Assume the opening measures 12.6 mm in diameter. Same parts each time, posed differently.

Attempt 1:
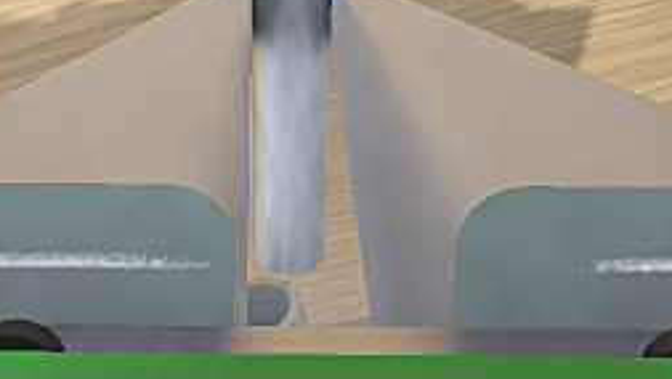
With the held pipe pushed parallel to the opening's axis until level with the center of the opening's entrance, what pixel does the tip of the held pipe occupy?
(291,260)

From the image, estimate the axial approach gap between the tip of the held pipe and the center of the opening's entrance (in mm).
1.7 mm

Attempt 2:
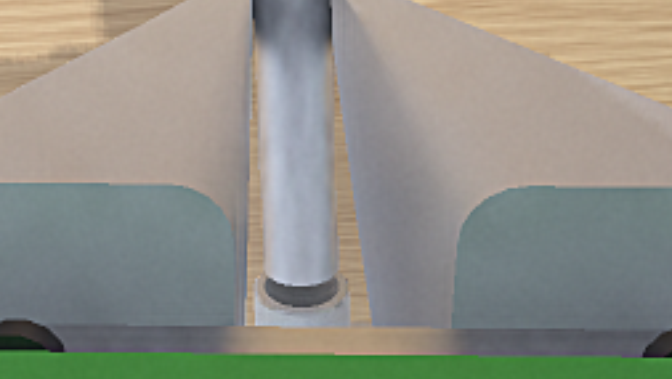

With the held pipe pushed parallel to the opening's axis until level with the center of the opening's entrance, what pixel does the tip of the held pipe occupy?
(302,300)

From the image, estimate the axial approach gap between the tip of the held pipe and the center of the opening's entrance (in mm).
6.2 mm

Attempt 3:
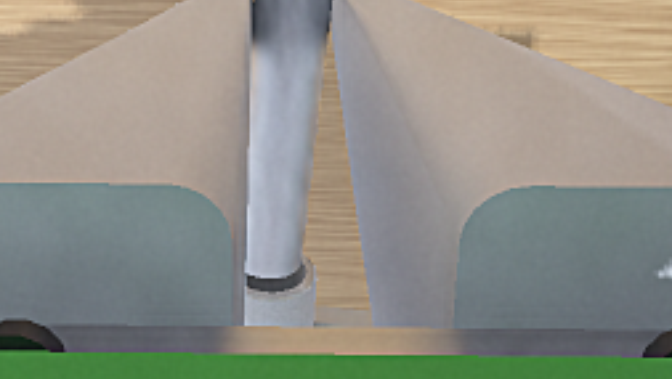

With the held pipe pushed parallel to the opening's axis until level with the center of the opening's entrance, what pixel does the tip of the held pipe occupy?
(264,273)

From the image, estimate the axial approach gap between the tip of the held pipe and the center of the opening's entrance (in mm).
3.1 mm

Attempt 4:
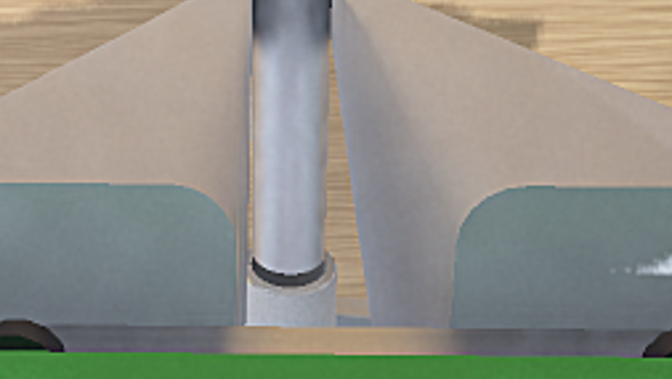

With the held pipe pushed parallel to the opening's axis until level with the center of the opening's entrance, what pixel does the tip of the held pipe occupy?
(288,264)

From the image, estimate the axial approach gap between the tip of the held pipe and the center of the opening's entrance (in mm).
2.4 mm

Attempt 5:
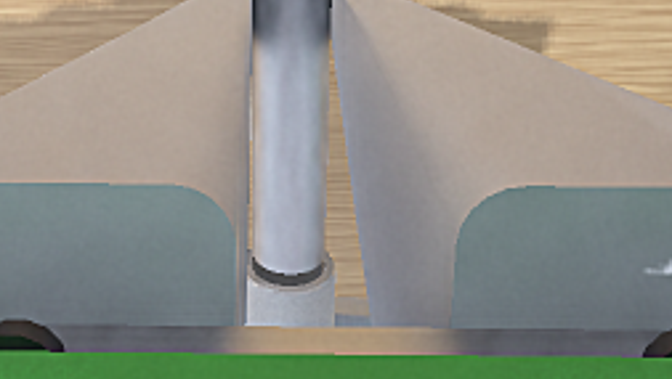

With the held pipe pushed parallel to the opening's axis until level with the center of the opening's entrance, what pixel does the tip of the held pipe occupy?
(288,269)

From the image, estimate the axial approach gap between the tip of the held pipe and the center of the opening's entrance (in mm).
3.4 mm

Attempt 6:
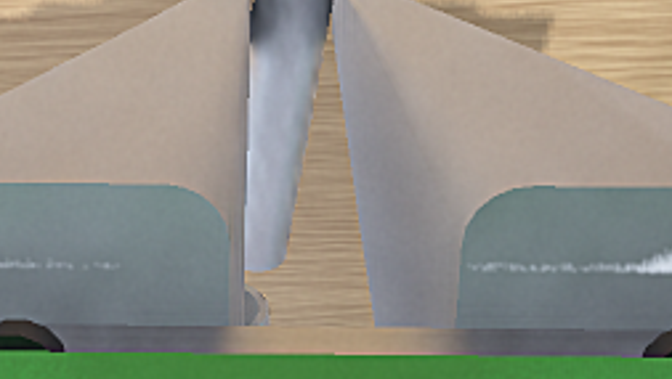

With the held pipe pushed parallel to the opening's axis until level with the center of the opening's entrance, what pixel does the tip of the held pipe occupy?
(250,305)

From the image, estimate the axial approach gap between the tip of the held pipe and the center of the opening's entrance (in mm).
11.3 mm

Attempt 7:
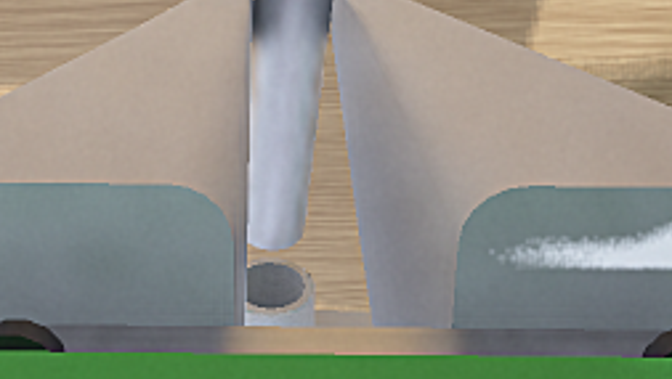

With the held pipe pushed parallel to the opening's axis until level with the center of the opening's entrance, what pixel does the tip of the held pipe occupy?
(269,284)

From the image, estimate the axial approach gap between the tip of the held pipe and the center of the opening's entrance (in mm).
12.5 mm

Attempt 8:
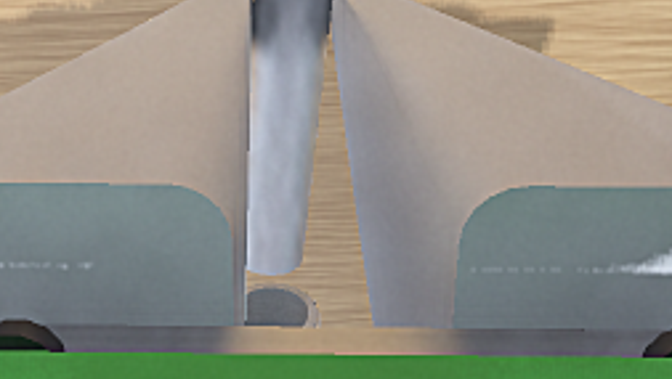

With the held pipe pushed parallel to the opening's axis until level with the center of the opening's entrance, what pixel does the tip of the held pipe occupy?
(266,302)

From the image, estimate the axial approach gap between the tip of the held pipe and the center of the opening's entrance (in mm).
9.7 mm
